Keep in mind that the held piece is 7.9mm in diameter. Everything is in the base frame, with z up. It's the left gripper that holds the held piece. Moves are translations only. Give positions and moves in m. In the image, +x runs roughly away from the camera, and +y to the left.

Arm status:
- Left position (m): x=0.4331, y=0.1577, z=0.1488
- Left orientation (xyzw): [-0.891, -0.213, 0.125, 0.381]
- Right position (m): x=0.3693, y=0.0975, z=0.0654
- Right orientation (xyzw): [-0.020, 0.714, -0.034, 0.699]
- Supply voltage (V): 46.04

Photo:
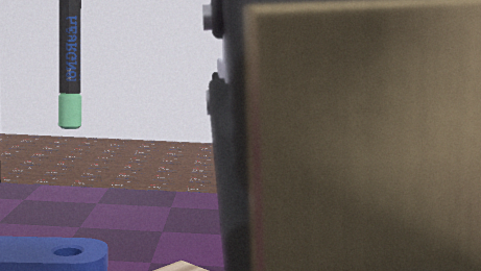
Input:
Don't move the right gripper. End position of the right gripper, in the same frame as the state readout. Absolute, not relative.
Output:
x=0.3693, y=0.0975, z=0.0654
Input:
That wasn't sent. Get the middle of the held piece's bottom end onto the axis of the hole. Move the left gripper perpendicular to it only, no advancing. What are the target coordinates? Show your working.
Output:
Now at x=0.4331, y=0.1577, z=0.1488
Move by x=-0.0002, y=0.0010, z=0.0000
x: 0.4331 - 0.0002 = 0.4329
y: 0.1577 + 0.0010 = 0.1587
z: 0.1488 + 0.0000 = 0.1488
So: x=0.4329, y=0.1587, z=0.1488
